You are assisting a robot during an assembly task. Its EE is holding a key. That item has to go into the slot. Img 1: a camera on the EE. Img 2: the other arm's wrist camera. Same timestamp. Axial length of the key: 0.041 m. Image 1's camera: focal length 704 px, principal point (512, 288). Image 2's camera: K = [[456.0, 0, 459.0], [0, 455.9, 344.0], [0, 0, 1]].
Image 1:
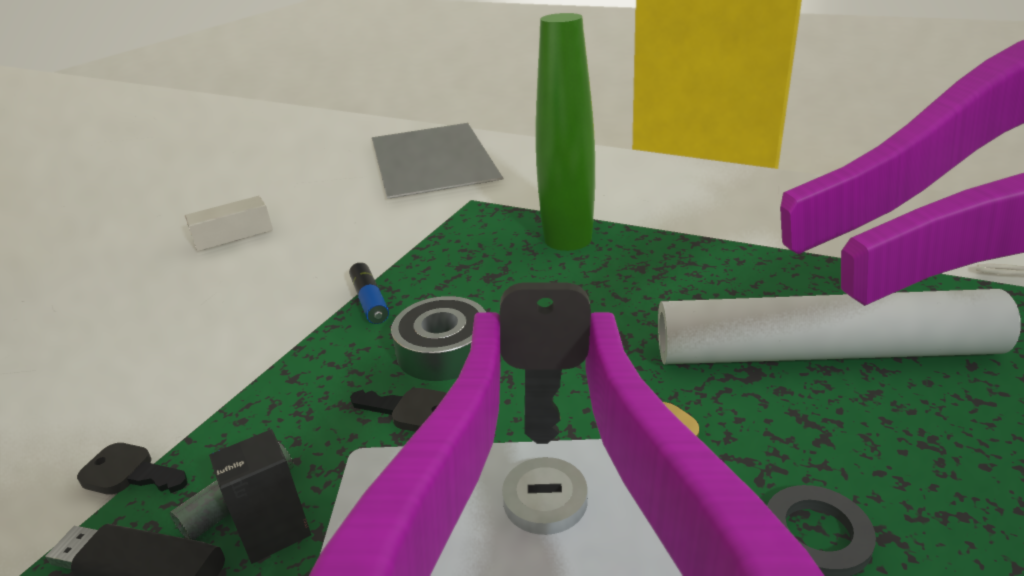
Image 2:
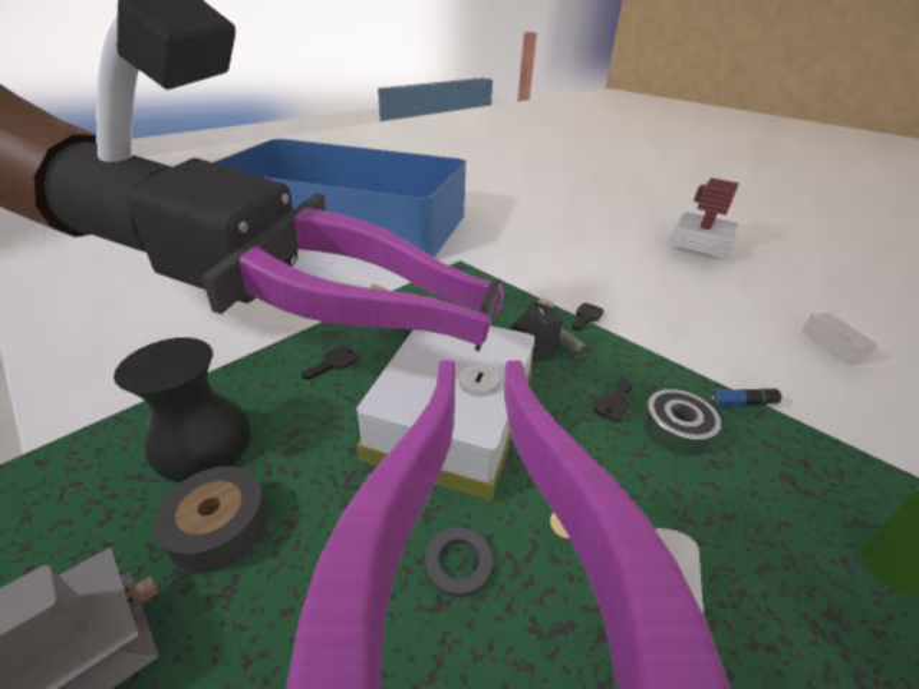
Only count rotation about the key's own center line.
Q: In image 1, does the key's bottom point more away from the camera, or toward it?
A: Away

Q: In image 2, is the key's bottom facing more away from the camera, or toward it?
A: Away
